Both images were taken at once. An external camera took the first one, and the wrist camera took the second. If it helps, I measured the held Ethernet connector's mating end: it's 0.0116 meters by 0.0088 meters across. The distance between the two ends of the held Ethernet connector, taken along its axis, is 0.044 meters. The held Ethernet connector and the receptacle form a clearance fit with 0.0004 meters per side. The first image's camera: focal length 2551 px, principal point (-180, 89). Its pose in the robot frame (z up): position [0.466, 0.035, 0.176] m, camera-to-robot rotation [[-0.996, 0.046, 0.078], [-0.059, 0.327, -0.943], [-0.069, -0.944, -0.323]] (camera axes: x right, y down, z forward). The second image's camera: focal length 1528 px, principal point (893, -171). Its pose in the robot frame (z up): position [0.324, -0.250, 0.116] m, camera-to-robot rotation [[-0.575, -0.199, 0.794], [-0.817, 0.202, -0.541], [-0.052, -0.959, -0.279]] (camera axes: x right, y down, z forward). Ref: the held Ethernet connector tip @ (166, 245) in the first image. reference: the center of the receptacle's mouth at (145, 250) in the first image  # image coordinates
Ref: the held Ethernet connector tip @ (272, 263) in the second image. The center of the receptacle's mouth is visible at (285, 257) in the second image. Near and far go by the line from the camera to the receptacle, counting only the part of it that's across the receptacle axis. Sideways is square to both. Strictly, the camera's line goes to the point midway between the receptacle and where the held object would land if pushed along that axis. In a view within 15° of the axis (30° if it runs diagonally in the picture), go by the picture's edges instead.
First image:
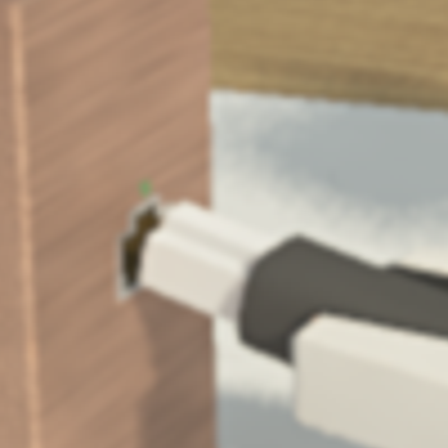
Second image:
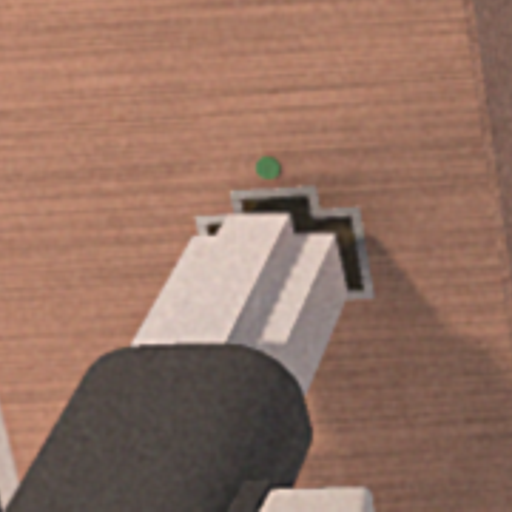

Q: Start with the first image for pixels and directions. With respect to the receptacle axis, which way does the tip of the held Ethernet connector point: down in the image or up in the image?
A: Up

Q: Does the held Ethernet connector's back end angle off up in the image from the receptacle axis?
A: No

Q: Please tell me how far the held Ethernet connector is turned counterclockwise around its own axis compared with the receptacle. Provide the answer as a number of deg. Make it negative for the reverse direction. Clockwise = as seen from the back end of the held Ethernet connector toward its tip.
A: -2

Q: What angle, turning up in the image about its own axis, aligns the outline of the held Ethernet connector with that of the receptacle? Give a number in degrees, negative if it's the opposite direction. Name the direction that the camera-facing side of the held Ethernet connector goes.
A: -2

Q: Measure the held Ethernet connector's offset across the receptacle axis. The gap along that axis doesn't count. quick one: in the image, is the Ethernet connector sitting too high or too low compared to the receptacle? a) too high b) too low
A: a

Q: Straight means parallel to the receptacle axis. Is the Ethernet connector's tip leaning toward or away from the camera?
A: It's leaning toward the camera.

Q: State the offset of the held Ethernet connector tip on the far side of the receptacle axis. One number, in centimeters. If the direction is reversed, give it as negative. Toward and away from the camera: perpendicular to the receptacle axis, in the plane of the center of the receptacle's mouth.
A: -0.04

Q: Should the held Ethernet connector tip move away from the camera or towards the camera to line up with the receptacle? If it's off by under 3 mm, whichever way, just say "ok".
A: ok
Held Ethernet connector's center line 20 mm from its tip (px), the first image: (303, 303)
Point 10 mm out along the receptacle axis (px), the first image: (214, 264)
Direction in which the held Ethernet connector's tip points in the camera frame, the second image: [-0.01, -0.45, 0.89]
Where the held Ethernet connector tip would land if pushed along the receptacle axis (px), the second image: (284, 244)
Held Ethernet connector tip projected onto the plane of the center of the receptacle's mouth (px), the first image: (146, 241)

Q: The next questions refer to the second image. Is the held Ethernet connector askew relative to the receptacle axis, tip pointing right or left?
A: Left

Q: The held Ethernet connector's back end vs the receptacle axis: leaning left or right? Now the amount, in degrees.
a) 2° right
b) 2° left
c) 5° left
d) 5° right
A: d

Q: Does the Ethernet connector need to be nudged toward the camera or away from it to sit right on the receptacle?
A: Away from it

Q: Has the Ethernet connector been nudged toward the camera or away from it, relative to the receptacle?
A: Toward it
